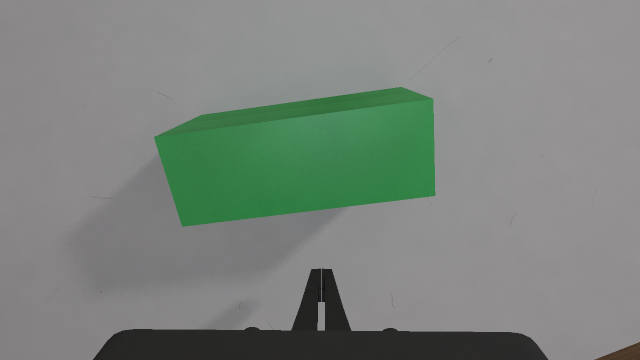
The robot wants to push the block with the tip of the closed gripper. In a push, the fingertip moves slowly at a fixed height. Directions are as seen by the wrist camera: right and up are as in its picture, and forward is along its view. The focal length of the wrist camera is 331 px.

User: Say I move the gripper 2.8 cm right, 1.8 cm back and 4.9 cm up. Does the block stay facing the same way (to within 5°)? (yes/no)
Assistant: no

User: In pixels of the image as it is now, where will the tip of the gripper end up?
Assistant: (397, 152)

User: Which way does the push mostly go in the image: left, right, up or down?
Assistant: up

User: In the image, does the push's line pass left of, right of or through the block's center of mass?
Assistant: Right of it

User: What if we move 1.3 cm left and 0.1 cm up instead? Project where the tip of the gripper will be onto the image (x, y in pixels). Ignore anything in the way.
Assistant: (291, 269)

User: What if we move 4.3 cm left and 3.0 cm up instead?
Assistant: (218, 202)

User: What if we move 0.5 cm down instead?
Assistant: (321, 285)

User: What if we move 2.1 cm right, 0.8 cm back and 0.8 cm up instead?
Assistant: (374, 258)

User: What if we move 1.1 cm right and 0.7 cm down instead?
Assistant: (347, 289)
